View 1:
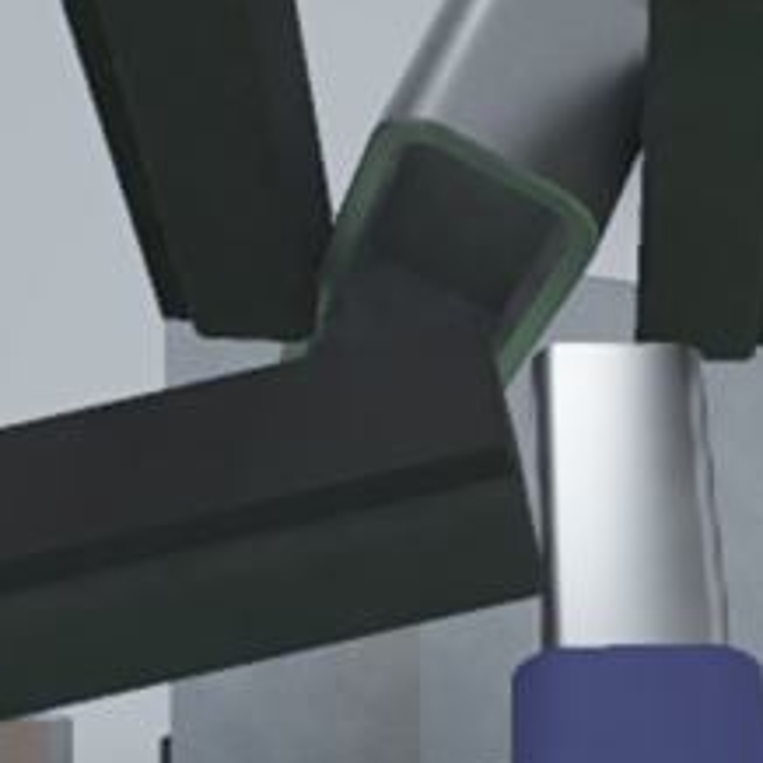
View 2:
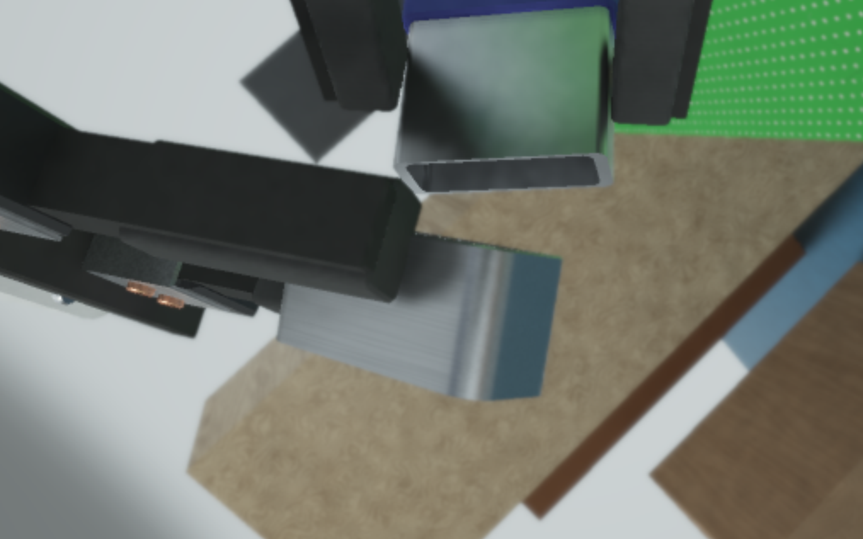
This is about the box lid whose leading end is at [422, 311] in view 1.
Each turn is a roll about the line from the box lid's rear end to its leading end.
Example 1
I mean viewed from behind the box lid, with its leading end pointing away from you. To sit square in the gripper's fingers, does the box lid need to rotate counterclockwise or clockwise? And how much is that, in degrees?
Clockwise, 21°

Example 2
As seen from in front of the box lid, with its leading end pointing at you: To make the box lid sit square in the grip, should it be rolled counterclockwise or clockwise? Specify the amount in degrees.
Counterclockwise, 21°

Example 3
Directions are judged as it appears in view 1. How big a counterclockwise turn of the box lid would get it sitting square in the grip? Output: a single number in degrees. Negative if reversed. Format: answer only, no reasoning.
21

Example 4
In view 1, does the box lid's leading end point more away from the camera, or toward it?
Toward
